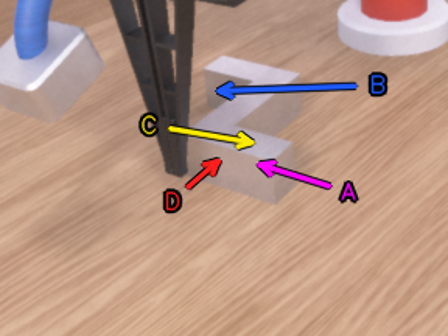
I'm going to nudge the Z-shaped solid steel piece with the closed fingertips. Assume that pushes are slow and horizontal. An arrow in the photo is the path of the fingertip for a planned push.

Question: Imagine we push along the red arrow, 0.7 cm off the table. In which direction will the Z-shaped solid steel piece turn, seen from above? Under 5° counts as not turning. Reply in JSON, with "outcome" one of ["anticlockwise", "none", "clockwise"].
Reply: {"outcome": "none"}
